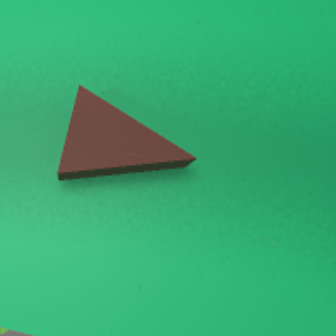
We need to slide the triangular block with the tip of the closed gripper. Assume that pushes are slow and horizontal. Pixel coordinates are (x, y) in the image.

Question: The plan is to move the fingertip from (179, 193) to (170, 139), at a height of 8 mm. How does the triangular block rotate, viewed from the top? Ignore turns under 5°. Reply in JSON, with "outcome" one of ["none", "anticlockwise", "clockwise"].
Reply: {"outcome": "anticlockwise"}
